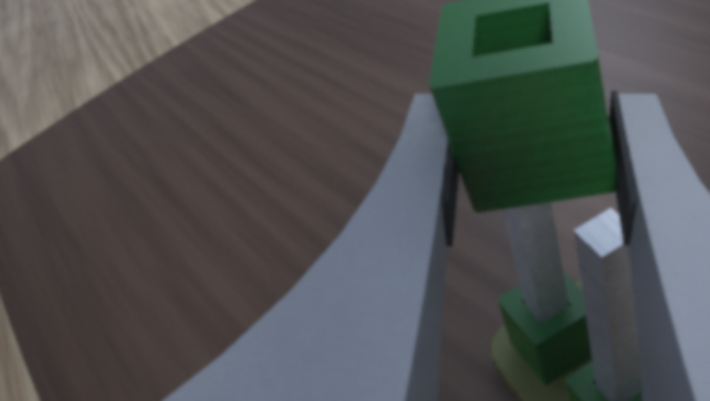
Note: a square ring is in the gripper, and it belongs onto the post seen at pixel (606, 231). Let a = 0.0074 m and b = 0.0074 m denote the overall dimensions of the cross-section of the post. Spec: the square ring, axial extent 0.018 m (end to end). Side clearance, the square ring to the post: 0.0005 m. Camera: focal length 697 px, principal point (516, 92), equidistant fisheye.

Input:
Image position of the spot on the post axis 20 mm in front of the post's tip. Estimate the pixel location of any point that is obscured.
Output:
(596, 133)
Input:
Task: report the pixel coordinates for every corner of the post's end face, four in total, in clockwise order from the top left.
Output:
(573, 230), (610, 208), (640, 233), (601, 257)
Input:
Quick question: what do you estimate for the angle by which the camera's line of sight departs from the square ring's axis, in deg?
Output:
48.5°
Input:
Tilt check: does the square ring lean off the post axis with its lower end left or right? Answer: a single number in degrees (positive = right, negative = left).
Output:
2.9
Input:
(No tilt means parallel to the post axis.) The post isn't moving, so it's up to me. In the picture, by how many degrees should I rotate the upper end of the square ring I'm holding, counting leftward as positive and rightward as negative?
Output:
-2.9°
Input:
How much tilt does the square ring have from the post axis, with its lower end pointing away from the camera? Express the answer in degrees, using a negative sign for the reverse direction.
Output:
1.6
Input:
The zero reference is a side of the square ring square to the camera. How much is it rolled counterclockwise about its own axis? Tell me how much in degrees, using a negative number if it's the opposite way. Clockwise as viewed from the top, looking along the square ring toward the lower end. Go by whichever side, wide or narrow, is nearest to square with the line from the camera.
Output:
-7.4
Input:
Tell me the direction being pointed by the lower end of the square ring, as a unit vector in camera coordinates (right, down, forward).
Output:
[0.20, 0.78, 0.59]
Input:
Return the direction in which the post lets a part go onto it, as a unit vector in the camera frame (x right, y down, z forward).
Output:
[0.15, 0.81, 0.57]
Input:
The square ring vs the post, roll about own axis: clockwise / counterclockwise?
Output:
Clockwise
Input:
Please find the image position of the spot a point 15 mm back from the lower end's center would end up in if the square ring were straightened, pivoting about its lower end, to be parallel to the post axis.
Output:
(525, 52)
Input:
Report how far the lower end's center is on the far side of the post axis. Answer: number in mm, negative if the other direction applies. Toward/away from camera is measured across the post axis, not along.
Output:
-9.7
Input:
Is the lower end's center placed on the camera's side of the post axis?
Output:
Yes
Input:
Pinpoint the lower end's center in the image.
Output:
(543, 155)
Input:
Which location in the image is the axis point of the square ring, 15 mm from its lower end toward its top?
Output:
(518, 55)
